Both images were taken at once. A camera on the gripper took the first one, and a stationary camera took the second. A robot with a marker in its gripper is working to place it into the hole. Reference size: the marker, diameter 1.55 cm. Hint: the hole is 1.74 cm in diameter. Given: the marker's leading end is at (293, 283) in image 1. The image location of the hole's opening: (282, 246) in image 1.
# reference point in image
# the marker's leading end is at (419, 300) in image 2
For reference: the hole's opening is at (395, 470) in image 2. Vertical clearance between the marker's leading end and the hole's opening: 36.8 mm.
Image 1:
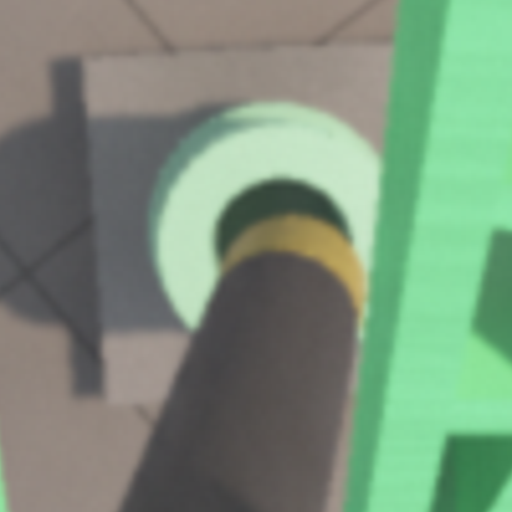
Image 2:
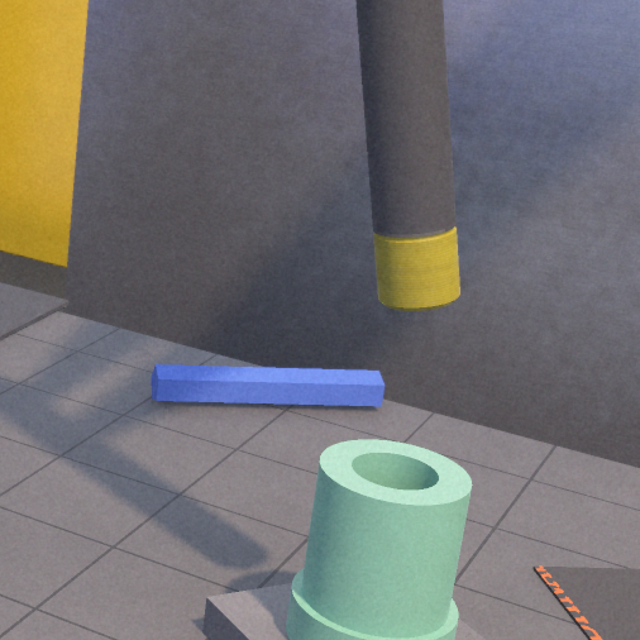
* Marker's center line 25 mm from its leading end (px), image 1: (272, 354)
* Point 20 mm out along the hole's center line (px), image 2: (409, 379)
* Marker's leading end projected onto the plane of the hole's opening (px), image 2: (391, 471)
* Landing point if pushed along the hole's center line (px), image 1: (281, 252)
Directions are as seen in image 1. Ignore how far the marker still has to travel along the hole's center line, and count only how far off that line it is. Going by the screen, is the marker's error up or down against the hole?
The error is down on the screen.
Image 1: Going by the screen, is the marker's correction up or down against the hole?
The correction is up on the screen.
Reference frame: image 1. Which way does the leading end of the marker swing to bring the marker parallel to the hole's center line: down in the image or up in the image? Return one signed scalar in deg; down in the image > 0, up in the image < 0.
+10
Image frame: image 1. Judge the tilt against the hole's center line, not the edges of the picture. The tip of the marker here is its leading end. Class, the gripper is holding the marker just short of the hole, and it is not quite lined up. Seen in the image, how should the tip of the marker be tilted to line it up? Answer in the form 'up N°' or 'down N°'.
down 10°
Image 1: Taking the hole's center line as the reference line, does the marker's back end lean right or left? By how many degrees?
Left, 7 degrees
